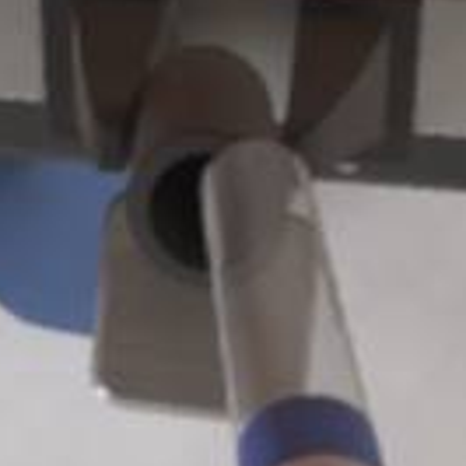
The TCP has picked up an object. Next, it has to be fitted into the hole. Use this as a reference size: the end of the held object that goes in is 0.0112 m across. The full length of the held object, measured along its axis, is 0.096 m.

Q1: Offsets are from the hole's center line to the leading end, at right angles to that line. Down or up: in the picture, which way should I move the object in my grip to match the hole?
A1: down
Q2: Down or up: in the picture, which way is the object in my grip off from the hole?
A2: up
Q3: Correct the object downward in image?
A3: Yes
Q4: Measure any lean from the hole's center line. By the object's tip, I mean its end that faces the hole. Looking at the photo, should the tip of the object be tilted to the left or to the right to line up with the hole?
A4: To the right.
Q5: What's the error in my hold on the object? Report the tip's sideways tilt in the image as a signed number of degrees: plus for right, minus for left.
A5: -2°
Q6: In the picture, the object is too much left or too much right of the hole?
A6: Too much right
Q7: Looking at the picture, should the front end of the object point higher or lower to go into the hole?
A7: lower
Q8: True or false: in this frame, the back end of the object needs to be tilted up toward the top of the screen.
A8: True
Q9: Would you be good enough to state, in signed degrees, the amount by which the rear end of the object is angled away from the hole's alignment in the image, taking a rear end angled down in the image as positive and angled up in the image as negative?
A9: +10°
